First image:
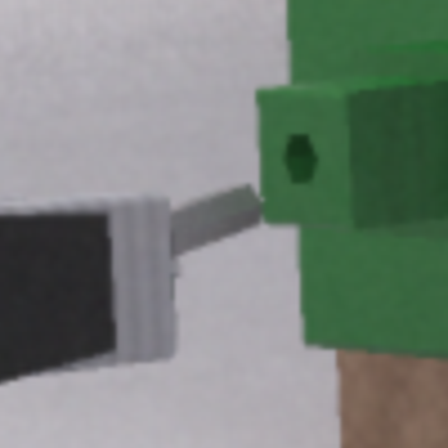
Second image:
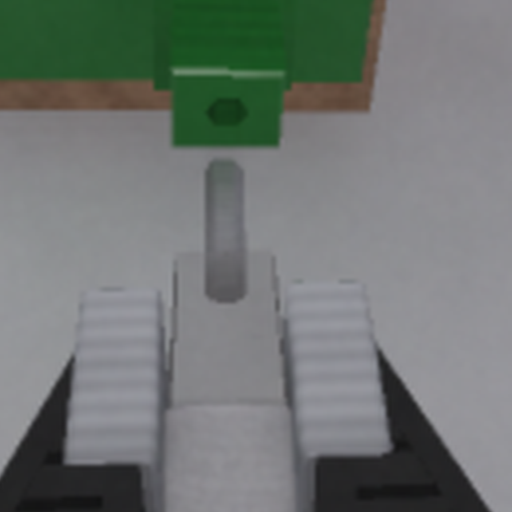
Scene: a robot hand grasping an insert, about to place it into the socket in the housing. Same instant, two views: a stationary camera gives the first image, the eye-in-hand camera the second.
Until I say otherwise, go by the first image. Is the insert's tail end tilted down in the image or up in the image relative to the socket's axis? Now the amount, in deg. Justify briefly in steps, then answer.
Tip at [248, 204]
10 mm back along its center line: [142, 243]
If it were straight, that would be at [139, 218]
The difference has a component of 25.2 px down in the image
At about 13.47 px/mm, that's 25.2 / 13.47 = 1.9 mm
Its tail end leans asin(1.9 / 10) = 11° that way, so its tip points up in the image
Answer: 11° down
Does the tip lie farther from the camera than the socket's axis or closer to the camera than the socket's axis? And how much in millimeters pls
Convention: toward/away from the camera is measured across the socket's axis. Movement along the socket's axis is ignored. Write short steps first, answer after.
The first image: tip at [248, 204], socket at [300, 159]
The second image: tip at [223, 168], socket at [227, 112]
Let g be the gap along the axis, d the offset away from the first image's camera, and s the offset downward in the first image
s ≈ 2.8 mm
In the first image it looks 4.3 mm out along the axis: 0.8 g + 0.6 d = 4.3
In the second image it looks -0.5 mm across the axis (right is positive): -1.0 d + 0.06 s = -0.5
Solving: g = 4.9 mm, d = 0.7 mm
Answer: 0.7 mm farther
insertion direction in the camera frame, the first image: [0.69, -0.05, 0.72]
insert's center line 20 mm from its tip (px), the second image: [227, 368]
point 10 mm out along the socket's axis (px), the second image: [229, 187]
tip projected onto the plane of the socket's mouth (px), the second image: [222, 133]
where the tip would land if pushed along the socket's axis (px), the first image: [299, 197]
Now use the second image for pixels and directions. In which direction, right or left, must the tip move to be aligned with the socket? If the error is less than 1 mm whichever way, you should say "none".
none
